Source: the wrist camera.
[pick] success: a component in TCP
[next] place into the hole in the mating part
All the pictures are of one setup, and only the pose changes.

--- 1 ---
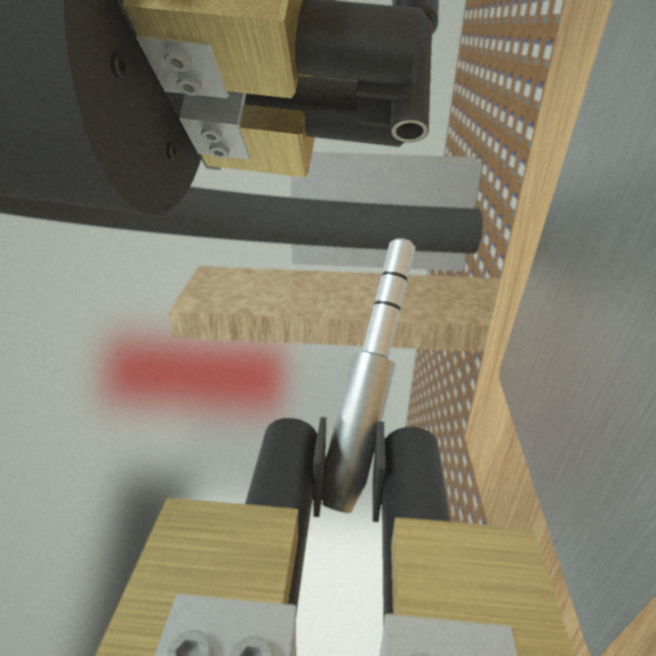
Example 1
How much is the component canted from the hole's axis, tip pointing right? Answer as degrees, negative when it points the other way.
+11
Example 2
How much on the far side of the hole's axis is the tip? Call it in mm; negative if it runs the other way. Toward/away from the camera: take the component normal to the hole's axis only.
+3.9

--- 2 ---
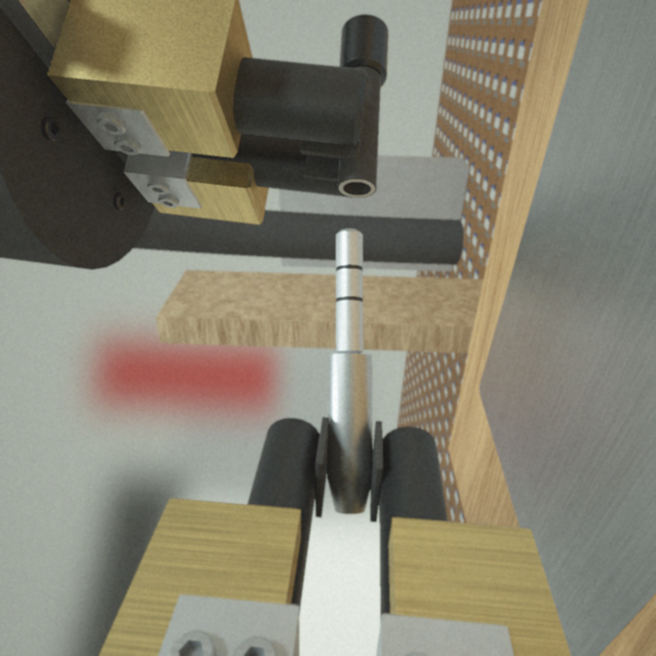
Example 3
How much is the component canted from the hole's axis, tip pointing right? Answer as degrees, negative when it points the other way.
-3
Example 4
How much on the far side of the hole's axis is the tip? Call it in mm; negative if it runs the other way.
-0.2

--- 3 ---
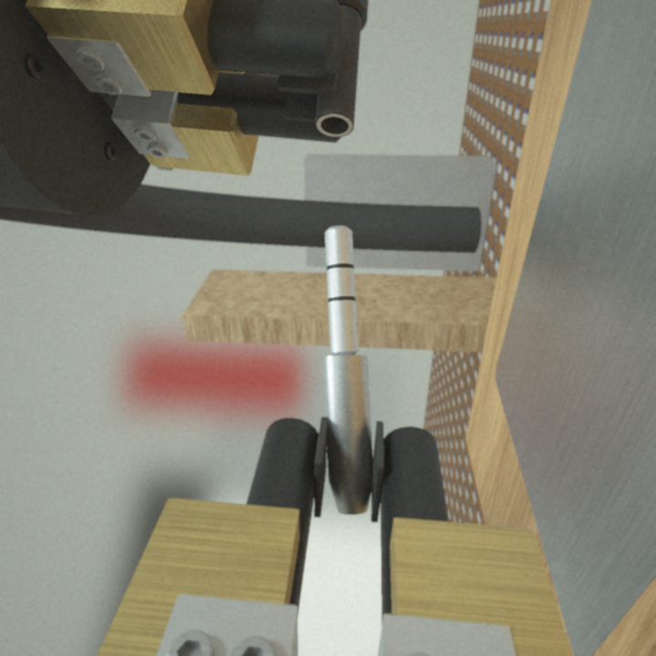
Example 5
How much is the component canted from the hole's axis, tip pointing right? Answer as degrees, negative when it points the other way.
-7
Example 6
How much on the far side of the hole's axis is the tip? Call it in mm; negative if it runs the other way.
-0.2

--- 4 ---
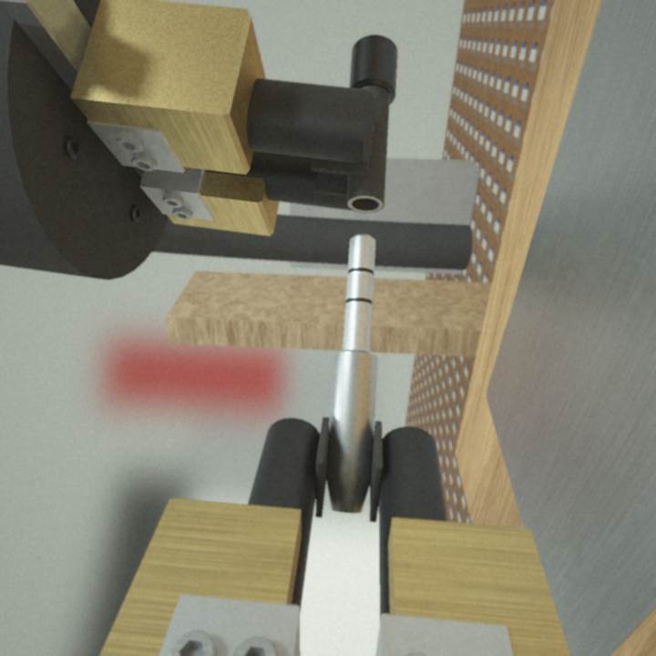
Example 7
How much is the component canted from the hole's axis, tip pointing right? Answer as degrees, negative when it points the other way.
0
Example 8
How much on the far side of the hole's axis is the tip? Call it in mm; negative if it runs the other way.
-0.1

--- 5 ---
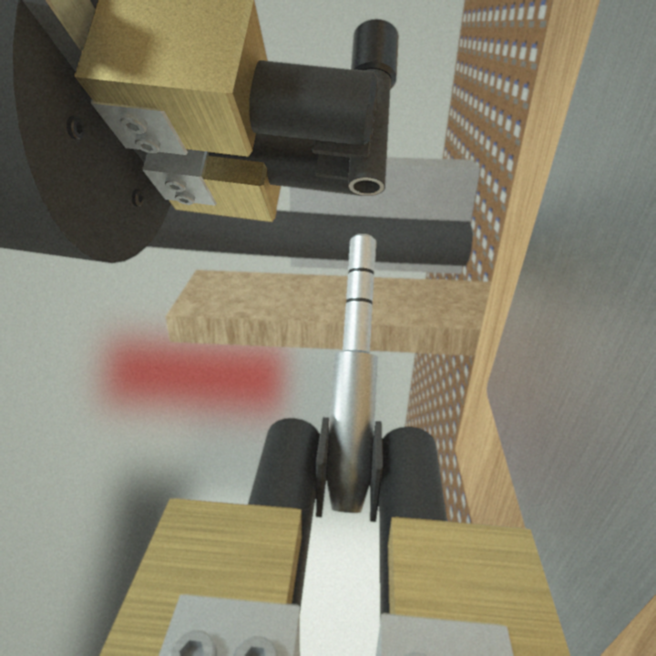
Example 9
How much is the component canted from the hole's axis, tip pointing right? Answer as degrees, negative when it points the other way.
0
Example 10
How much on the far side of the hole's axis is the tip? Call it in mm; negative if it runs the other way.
0.0
